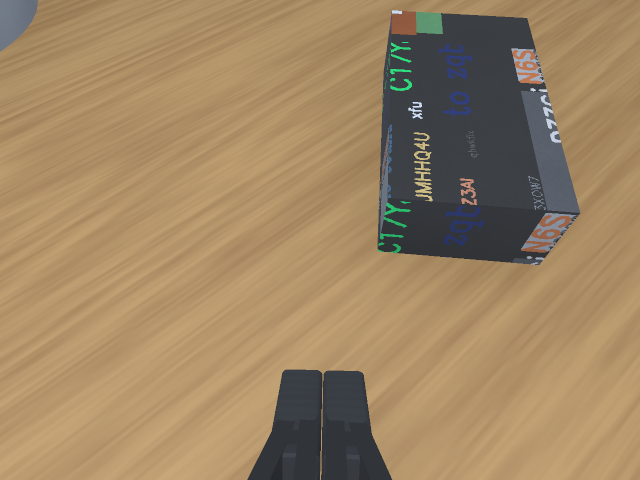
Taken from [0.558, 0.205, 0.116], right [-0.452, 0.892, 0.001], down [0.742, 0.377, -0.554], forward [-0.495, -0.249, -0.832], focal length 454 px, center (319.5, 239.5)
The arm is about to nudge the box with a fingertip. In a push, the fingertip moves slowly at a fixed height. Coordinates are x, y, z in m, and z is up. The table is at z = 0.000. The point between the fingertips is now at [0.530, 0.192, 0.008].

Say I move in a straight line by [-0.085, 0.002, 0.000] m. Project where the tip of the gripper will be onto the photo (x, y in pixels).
[445, 153]

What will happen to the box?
It slides along with almost no turn.
